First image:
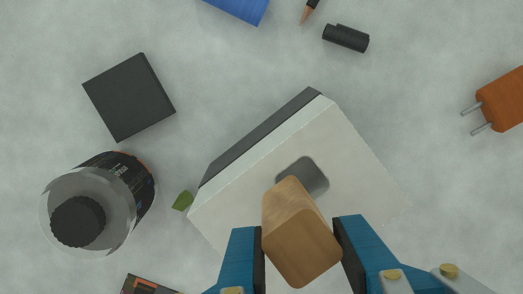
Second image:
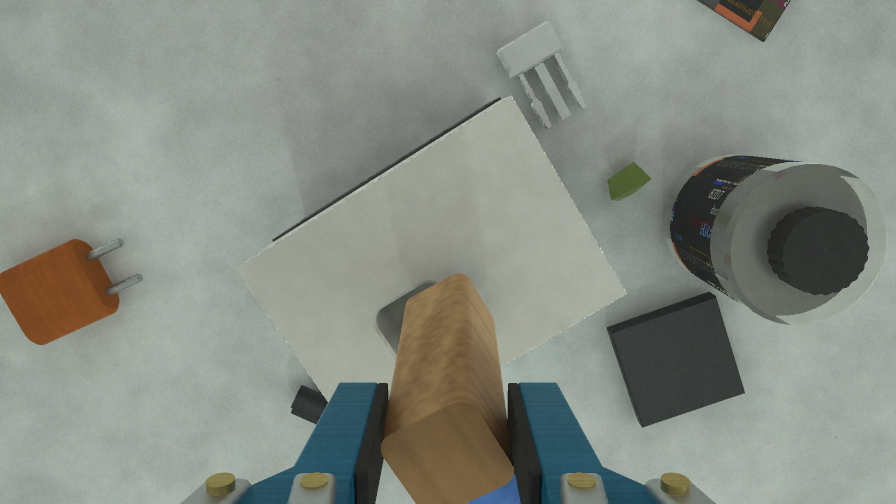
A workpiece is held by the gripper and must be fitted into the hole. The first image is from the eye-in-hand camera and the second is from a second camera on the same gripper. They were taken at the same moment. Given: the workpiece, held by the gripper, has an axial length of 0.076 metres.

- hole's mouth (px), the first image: [302, 183]
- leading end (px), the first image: [288, 201]
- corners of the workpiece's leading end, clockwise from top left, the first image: [258, 197], [292, 172], [317, 205], [283, 230]
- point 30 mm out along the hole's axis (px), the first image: [309, 202]
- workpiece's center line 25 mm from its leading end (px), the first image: [291, 212]
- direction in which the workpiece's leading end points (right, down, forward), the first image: [0.00, -0.08, 1.00]
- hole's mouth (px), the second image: [421, 327]
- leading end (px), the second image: [450, 315]
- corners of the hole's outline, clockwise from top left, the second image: [369, 316], [433, 277], [472, 339], [409, 376]
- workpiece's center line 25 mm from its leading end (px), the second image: [449, 351]
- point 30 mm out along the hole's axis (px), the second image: [417, 359]
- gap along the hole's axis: 7.5 mm
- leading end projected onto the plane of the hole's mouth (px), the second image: [450, 308]
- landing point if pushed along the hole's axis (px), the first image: [287, 196]

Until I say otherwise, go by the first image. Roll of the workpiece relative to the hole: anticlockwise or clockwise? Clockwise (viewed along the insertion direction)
clockwise

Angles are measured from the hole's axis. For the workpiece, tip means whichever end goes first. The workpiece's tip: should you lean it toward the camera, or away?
toward

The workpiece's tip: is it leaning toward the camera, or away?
away

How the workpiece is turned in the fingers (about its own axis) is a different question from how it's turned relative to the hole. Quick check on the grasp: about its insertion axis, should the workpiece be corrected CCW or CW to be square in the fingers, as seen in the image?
CW

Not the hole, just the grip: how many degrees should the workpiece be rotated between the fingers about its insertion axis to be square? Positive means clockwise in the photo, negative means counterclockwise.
30°

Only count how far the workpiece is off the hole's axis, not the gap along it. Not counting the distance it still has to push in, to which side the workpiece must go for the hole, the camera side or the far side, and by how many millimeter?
To the camera side, 5.1 mm.

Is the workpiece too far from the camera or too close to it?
Too far from the camera, by 5.1 mm.
